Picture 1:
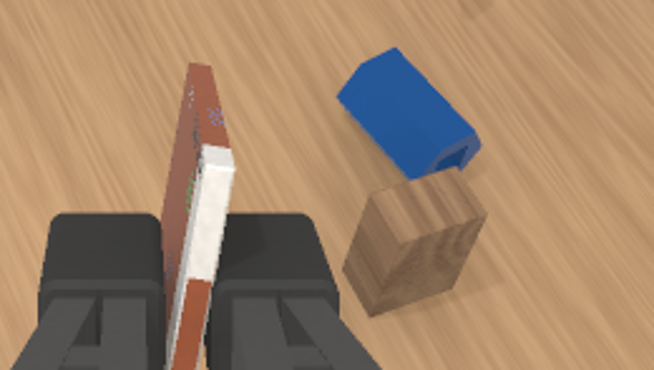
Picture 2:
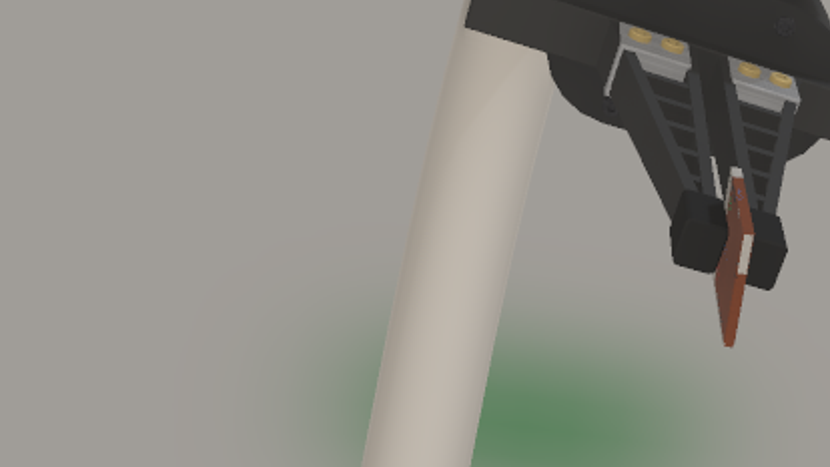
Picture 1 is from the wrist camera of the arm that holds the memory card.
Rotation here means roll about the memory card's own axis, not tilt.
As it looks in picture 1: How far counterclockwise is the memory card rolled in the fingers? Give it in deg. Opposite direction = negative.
-10

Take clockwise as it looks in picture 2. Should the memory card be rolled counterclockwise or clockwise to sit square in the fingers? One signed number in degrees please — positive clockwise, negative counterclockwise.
10

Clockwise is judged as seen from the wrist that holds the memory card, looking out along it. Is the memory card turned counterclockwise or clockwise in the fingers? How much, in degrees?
10° clockwise

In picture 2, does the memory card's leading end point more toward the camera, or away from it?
toward
